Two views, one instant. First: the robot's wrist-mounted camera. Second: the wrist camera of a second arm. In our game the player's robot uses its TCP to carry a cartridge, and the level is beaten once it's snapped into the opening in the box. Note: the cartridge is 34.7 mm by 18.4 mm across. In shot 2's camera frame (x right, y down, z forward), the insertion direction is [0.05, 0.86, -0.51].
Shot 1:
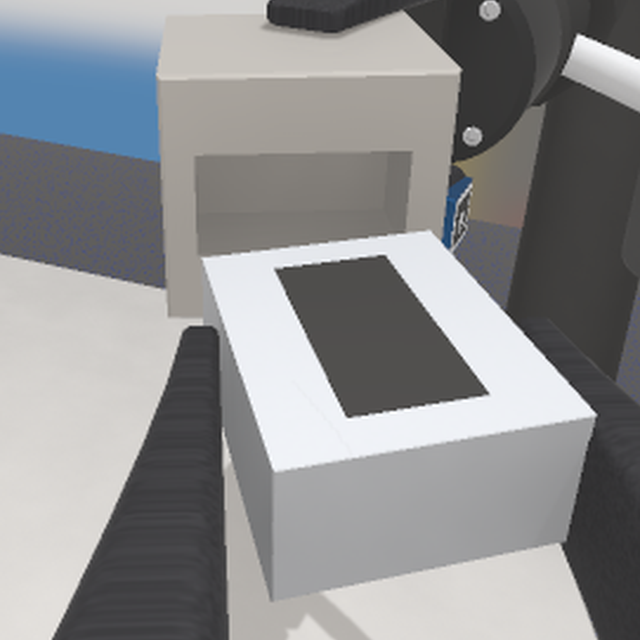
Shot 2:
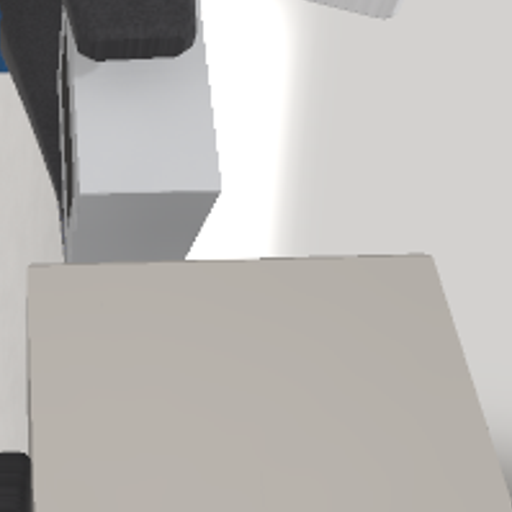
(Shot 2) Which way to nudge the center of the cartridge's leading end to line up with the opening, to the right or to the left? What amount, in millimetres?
right, 6.1 mm

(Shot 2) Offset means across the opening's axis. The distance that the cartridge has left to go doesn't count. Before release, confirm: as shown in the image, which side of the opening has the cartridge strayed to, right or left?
Left

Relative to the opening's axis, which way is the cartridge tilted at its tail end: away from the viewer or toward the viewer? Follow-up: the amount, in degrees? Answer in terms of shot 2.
toward, 10 deg

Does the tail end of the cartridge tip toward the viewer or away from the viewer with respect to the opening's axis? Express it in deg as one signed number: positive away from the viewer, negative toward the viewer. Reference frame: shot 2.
-10

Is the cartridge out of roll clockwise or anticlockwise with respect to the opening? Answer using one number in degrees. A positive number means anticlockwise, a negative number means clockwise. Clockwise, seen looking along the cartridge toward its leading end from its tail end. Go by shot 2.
0

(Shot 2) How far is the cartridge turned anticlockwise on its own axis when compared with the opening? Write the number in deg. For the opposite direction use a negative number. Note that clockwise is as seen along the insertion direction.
0

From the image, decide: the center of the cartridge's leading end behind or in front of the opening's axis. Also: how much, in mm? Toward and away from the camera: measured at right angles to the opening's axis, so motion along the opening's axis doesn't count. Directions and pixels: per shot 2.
in front, 1.5 mm

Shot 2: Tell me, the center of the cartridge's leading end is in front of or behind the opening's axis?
in front

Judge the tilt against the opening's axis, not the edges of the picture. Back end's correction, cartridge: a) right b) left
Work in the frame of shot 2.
b

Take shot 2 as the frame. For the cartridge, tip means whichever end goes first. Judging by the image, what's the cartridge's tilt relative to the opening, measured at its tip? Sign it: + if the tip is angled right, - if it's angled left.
-2°

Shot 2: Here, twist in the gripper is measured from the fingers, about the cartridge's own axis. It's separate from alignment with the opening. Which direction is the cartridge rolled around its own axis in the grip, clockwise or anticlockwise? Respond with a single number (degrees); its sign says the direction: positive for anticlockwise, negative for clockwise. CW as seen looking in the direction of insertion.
0
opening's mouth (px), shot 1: [302, 205]
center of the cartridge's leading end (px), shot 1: [316, 296]
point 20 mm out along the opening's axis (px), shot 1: [319, 272]
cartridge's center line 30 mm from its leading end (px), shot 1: [399, 447]
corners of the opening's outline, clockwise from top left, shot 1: [194, 155], [412, 150], [403, 252], [197, 257]
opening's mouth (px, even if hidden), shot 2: [191, 345]
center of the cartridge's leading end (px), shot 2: [134, 240]
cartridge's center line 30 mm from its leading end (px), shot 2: [121, 65]
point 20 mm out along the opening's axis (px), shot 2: [174, 222]
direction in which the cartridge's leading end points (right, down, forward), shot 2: [0.04, 0.94, -0.35]
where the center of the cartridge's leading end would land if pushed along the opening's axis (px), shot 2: [146, 345]
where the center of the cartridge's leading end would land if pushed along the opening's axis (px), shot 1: [302, 238]
